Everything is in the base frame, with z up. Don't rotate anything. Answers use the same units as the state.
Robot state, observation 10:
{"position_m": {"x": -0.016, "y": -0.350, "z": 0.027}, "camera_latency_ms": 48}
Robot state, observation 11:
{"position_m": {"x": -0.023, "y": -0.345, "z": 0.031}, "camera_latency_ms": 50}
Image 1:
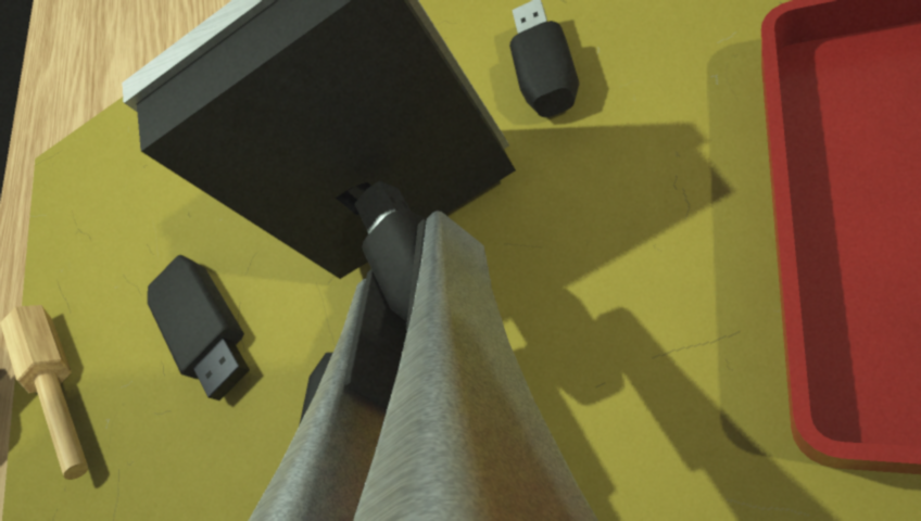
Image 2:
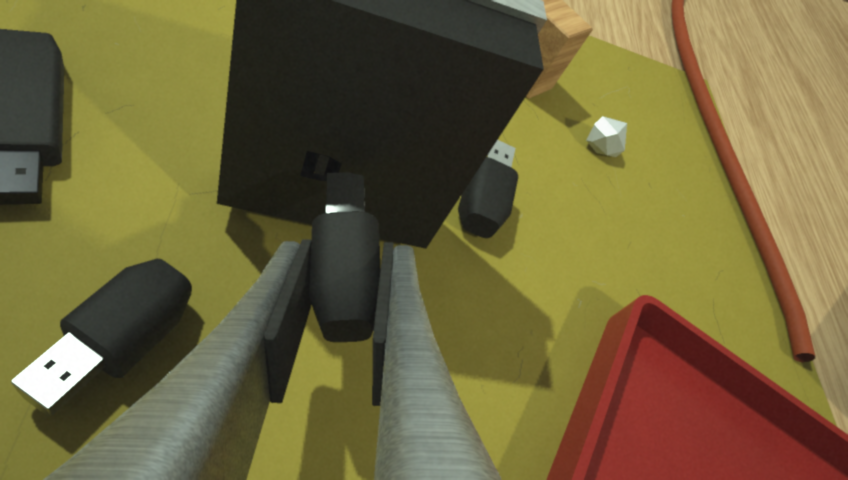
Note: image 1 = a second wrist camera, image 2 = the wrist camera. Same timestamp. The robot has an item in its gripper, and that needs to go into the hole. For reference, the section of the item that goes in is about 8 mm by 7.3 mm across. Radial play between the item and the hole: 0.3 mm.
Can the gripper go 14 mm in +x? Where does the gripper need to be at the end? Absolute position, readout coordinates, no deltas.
{"x": -0.009, "y": -0.345, "z": 0.031}
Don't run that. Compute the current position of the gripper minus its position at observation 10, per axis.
{"x": -0.007, "y": 0.005, "z": 0.004}
